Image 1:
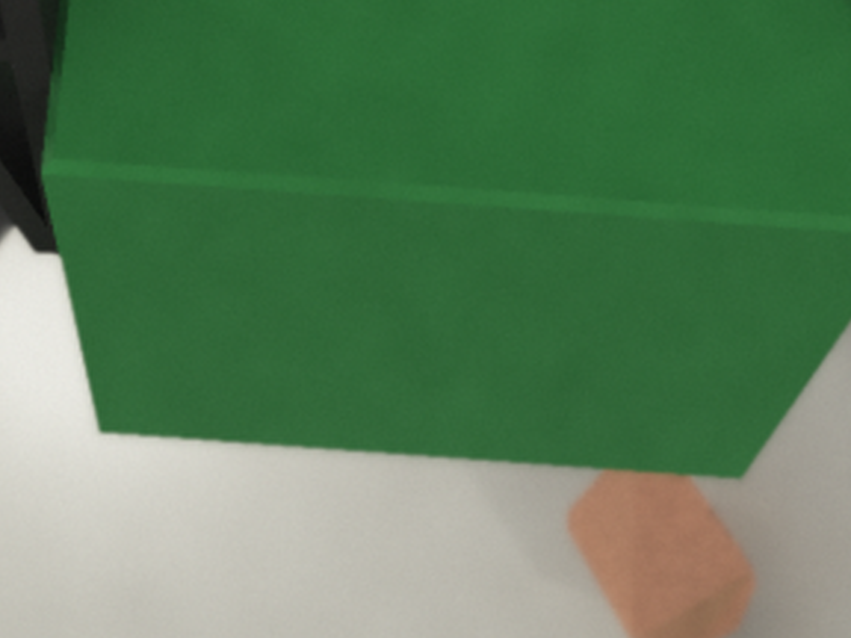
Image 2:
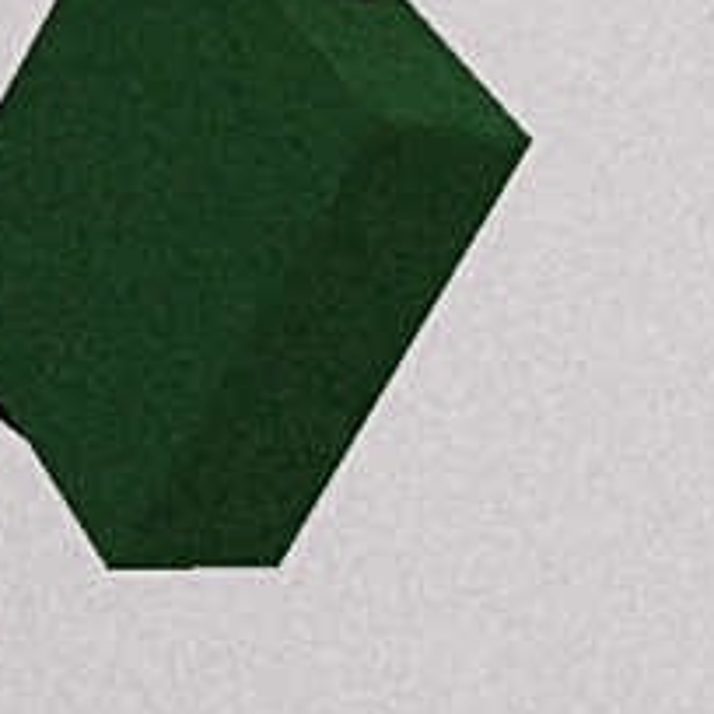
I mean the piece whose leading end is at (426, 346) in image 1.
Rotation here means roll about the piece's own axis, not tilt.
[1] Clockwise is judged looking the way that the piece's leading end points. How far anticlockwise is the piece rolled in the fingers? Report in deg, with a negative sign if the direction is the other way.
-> -3

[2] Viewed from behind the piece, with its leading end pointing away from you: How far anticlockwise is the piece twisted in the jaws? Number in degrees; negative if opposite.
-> -3

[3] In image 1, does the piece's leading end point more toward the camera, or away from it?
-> Away
